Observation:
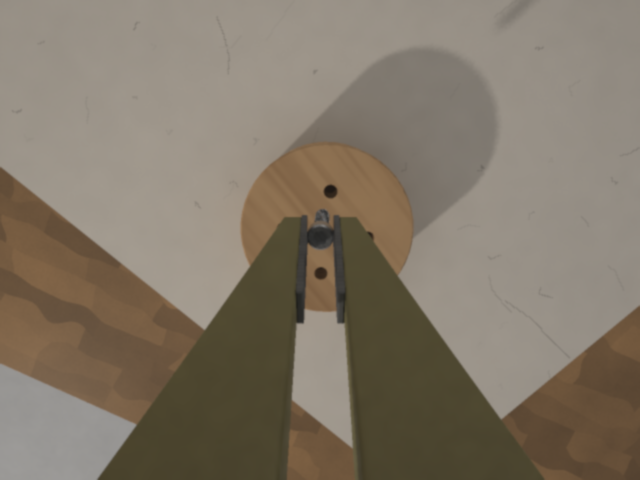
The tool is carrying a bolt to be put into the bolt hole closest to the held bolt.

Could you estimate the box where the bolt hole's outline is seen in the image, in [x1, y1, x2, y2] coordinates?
[323, 184, 337, 198]
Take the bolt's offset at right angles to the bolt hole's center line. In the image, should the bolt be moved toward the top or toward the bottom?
Top
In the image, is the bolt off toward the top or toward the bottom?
Bottom
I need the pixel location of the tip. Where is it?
(322, 215)
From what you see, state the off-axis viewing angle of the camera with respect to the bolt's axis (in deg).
14
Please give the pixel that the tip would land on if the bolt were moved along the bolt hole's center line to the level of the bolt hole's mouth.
(322, 204)
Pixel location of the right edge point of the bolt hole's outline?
(337, 191)
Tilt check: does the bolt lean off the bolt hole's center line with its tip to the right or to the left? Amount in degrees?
2° right
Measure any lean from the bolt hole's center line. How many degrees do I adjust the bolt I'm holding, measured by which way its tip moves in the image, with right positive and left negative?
-2°
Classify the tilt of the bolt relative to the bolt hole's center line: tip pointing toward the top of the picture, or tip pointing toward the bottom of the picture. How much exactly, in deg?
2° up
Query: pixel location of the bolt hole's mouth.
(330, 191)
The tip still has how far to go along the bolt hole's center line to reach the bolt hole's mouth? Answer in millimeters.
Can't tell exactly from nearly end-on: roughly 13 to 31 mm. A side view would help.
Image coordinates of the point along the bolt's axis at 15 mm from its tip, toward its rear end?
(321, 226)
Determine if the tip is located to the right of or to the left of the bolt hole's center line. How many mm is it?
3 mm left
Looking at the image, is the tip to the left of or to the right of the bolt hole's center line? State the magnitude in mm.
3 mm left
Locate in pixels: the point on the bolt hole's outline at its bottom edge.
(330, 198)
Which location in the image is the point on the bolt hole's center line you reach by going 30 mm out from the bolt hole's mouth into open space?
(332, 204)
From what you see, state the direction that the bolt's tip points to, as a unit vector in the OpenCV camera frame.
[0.03, -0.29, 0.96]
